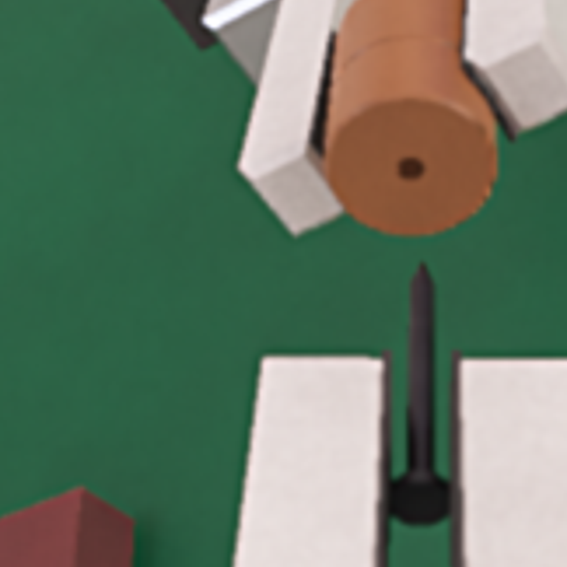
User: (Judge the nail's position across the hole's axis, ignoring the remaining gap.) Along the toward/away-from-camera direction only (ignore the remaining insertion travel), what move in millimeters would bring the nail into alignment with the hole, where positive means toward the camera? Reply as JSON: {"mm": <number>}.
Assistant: {"mm": -1.3}

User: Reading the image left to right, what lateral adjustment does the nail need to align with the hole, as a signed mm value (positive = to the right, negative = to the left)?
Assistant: -1.2 mm

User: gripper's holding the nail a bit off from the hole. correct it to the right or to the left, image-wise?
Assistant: to the left
